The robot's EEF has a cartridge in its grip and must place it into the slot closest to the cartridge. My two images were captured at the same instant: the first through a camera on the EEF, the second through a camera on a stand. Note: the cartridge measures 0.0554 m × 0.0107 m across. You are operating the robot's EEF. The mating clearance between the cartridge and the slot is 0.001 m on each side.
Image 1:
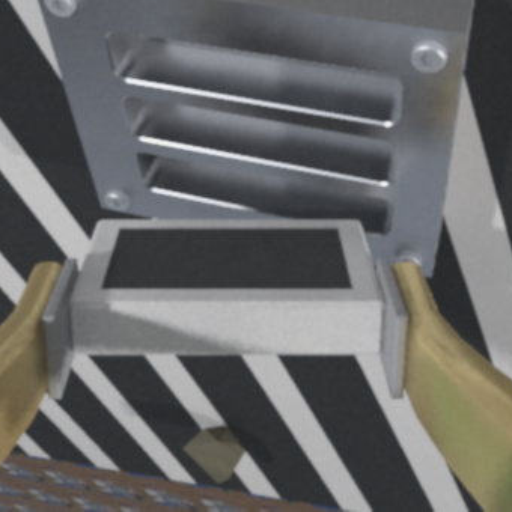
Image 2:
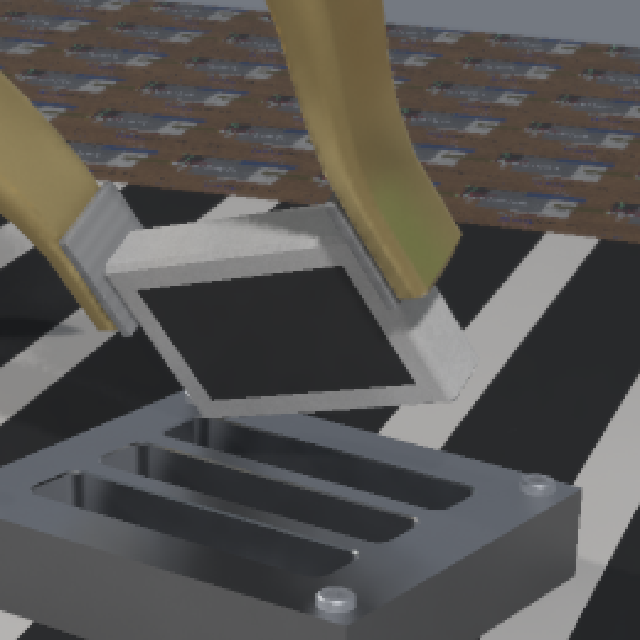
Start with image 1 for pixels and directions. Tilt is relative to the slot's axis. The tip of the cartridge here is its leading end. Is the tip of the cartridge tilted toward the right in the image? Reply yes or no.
no
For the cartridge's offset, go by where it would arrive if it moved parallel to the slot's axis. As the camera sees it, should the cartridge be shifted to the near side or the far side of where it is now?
the near side
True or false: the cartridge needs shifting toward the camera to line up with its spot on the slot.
True
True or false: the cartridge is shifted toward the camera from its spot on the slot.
False
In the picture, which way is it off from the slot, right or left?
left
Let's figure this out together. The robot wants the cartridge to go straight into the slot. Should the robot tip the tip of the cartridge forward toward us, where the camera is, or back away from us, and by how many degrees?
Forward toward us, 33 degrees.
